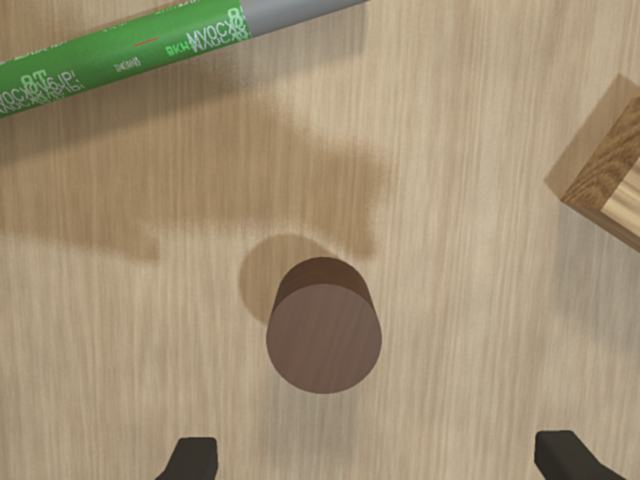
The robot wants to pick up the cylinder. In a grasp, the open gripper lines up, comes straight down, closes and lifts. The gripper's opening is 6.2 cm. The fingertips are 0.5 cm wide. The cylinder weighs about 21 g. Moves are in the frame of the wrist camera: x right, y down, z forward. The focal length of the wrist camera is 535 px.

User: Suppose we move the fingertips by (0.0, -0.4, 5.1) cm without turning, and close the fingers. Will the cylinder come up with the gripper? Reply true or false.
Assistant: false

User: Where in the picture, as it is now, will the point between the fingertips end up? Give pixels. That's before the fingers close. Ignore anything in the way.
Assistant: (357, 368)

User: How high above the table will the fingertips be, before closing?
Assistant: 4.3 cm

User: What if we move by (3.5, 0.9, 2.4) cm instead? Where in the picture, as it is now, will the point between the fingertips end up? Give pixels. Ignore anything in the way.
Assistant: (508, 446)

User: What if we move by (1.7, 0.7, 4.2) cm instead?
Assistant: (421, 414)
